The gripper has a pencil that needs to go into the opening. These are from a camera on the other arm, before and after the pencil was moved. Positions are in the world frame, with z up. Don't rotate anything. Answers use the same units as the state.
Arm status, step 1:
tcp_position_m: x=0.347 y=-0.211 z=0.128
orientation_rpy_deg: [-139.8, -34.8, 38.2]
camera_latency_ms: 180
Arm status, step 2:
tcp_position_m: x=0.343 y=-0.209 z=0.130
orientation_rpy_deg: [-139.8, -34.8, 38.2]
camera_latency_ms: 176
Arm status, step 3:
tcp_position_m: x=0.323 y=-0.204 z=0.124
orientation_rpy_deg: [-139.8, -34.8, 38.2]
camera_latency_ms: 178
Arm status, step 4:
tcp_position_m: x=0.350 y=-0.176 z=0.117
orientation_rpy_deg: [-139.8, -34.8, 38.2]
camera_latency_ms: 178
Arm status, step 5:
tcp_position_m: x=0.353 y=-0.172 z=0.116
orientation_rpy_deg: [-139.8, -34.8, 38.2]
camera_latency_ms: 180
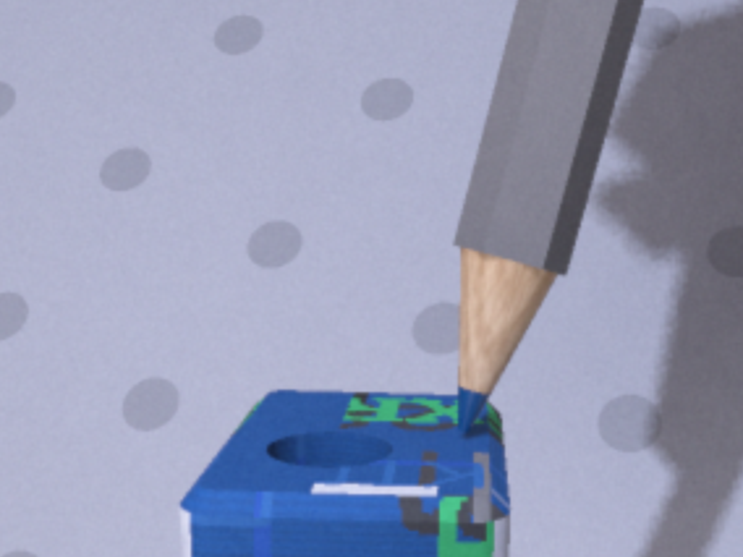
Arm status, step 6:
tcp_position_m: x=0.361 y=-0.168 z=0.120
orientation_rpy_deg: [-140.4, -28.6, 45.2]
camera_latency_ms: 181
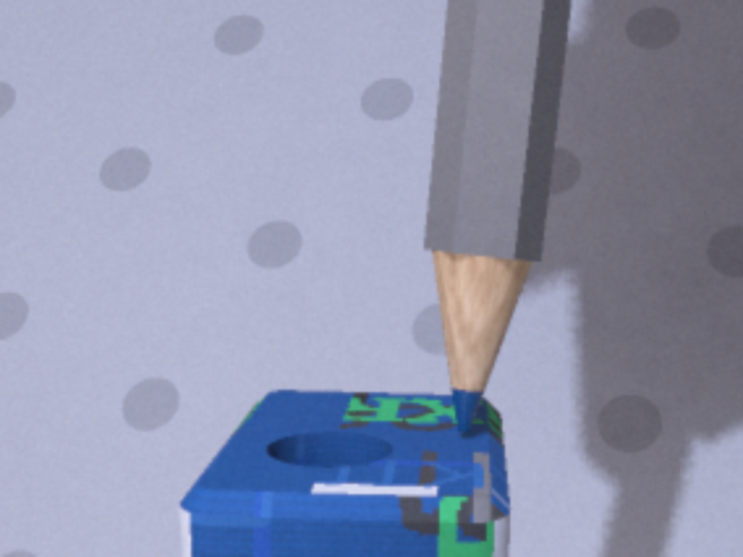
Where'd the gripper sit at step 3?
x=0.323 y=-0.204 z=0.124
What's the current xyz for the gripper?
x=0.361 y=-0.168 z=0.120
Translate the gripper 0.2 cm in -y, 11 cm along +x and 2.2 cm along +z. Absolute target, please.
x=0.471 y=-0.170 z=0.142
